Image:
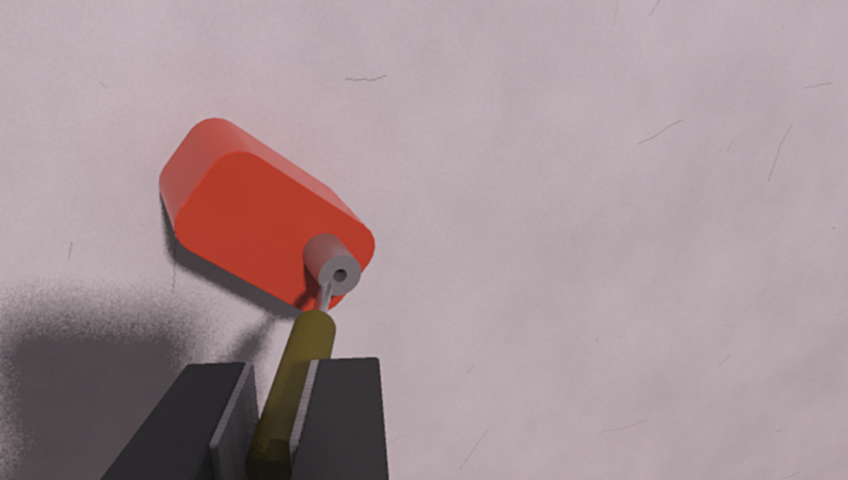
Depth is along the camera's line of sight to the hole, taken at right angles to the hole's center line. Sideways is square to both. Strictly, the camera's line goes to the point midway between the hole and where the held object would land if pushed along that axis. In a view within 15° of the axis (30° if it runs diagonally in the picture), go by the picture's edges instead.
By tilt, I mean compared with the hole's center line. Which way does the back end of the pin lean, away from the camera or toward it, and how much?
Toward the camera, 19 degrees.

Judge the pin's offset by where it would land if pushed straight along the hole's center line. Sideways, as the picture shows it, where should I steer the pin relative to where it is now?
Further right

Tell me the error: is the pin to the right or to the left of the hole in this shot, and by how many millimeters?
To the left, 3 millimeters

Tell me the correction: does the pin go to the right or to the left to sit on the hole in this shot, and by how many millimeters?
To the right, 3 millimeters

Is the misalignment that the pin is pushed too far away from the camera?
No

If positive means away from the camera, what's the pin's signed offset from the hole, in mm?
-2 mm

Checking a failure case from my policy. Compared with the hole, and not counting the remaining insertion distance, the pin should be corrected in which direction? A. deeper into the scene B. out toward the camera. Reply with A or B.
A

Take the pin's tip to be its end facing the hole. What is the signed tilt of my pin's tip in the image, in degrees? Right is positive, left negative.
15°

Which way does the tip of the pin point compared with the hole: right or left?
Right

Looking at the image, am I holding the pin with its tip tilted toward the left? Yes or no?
No
